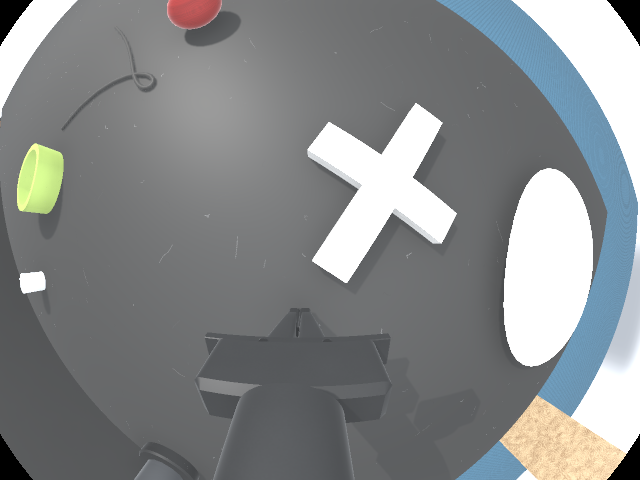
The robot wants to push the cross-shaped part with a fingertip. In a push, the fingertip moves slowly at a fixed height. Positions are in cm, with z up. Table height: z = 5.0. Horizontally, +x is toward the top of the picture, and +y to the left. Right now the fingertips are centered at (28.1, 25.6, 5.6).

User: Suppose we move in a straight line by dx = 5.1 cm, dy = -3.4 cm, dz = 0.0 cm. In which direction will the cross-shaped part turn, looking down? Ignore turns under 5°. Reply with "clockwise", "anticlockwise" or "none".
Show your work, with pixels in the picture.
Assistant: The push goes from (300, 313) to (346, 246).
In the picture, it goes mostly up.
The center of mass is at (385, 183).
The push's line passes through the center of mass.
Pushing up, through the center of mass, slides it with almost no turn.
Answer: none

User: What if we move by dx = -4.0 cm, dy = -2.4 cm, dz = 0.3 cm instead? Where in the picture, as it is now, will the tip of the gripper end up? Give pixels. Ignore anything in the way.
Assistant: (331, 360)

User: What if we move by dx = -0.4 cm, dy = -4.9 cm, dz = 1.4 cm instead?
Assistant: (367, 322)

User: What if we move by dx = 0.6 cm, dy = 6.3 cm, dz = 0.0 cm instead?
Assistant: (220, 302)
